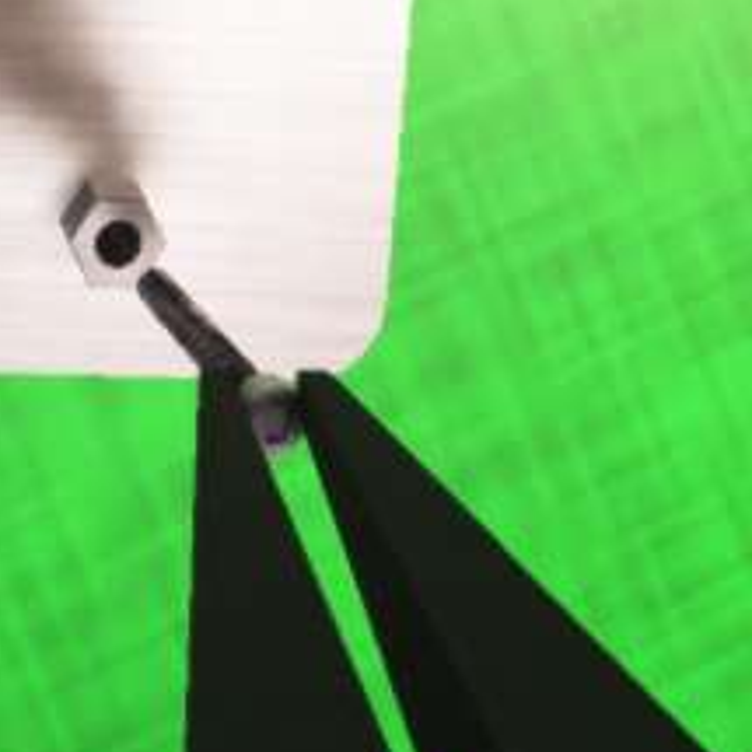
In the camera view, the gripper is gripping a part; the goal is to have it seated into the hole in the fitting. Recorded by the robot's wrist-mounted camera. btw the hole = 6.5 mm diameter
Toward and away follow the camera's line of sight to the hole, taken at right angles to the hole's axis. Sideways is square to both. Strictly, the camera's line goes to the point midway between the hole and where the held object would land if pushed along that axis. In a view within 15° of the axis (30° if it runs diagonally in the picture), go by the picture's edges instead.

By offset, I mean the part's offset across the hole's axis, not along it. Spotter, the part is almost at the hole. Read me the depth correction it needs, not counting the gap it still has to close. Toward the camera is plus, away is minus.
+3.0 mm
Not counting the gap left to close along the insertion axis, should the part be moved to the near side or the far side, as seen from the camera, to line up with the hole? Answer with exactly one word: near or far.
near
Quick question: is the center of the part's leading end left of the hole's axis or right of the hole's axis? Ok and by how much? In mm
1.9 mm right
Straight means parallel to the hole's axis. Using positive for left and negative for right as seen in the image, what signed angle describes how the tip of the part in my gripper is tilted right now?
11°
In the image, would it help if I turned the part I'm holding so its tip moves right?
Yes
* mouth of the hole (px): [118, 244]
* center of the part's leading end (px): [153, 285]
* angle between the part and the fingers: 18°
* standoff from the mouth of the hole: 6.8 mm
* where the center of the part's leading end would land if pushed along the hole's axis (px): [140, 257]
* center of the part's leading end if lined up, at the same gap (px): [130, 271]
